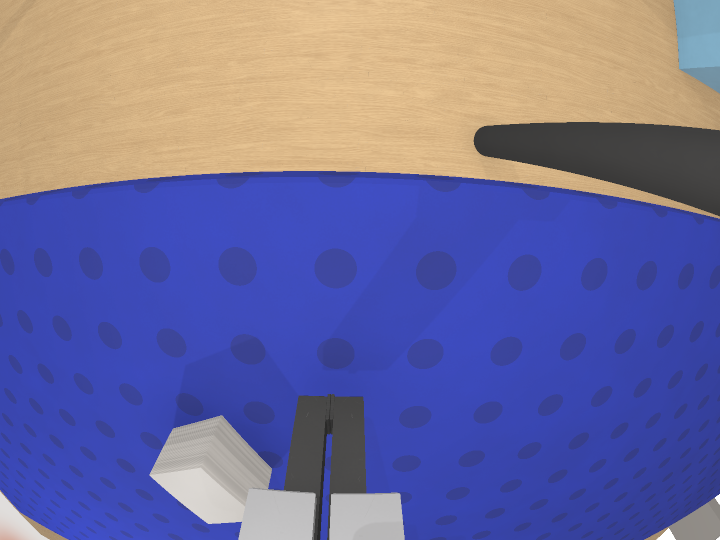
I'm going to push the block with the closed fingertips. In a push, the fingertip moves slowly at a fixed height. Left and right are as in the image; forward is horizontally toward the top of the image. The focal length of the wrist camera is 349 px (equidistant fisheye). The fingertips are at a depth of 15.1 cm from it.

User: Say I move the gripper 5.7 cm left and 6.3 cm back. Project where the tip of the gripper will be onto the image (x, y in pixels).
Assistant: (240, 472)

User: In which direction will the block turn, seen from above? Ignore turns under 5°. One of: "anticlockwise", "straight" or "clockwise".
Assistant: clockwise

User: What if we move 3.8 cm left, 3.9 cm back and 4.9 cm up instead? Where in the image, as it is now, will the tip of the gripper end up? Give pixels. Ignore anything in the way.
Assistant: (246, 529)
